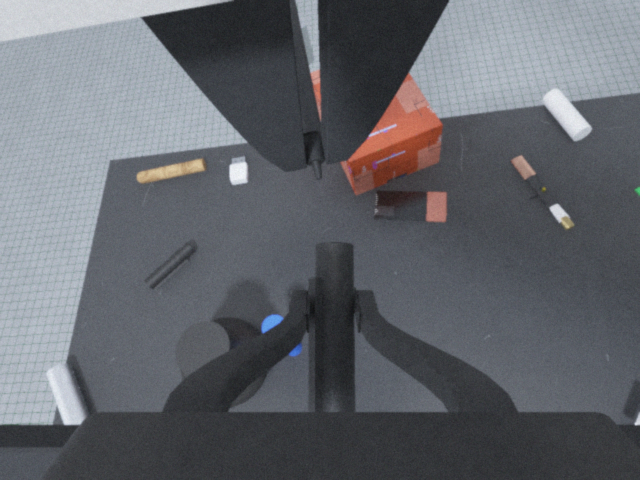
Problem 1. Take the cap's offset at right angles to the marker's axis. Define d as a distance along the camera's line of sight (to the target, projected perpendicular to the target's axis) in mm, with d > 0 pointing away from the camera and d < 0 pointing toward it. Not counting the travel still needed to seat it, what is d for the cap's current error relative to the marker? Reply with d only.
-8.6
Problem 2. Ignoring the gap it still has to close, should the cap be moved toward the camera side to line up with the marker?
No
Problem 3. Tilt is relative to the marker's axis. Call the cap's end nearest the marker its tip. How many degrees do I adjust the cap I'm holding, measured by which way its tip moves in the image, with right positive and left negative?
-11°
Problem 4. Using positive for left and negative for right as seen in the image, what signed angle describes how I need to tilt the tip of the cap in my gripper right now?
11°
